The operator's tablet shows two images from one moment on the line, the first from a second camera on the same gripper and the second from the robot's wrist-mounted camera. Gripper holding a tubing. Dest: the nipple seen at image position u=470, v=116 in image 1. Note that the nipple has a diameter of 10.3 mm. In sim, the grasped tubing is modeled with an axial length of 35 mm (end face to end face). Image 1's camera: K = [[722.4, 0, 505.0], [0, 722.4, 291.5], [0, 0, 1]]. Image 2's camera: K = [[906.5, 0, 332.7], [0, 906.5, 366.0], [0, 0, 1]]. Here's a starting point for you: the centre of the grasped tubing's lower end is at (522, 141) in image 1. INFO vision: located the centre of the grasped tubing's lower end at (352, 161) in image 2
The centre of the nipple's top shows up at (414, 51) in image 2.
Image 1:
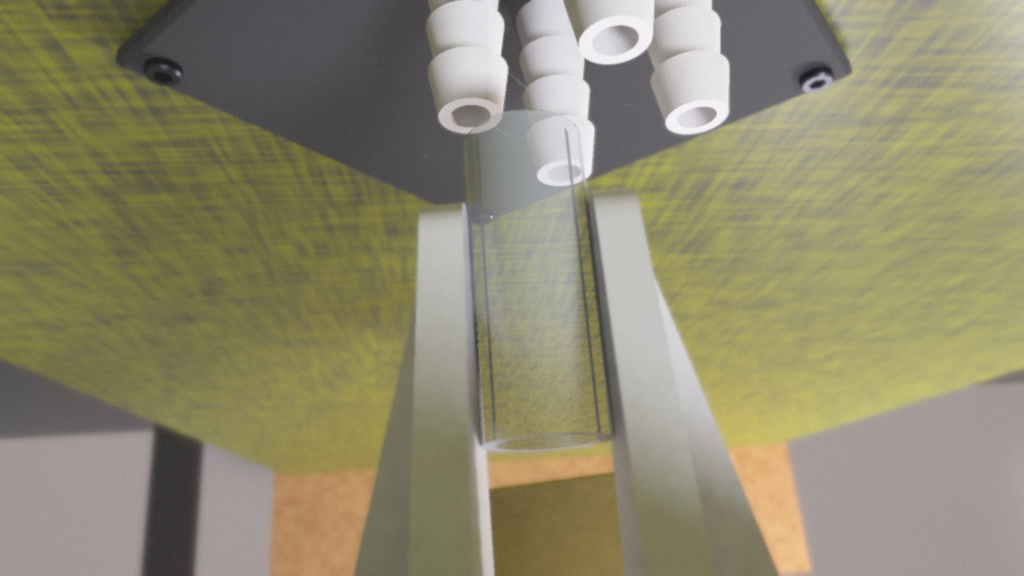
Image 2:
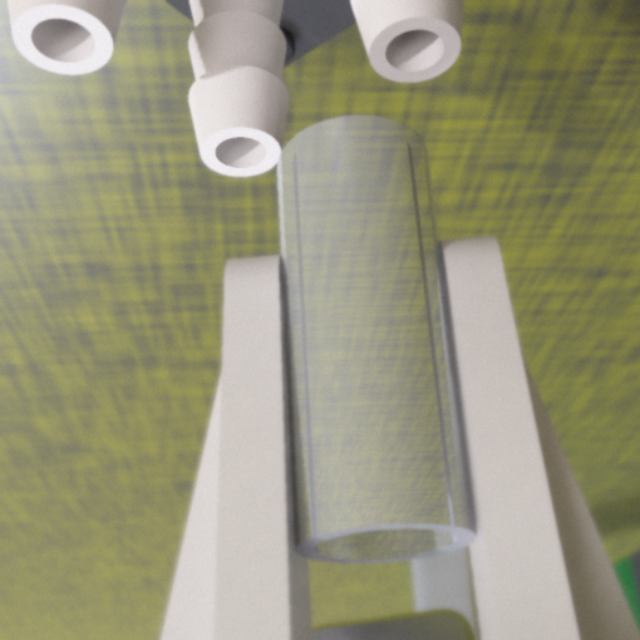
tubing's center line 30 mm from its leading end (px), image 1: (543, 396)
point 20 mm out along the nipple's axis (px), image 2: (439, 249)
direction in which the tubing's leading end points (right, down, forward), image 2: [-0.06, -0.92, 0.39]

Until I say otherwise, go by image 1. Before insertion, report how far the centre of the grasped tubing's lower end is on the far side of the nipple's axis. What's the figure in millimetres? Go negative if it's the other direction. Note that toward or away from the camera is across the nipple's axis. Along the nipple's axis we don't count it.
-5.4
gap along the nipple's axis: 7.3 mm
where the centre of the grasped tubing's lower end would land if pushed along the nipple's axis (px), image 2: (347, 96)
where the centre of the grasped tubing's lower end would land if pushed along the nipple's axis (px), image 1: (517, 87)
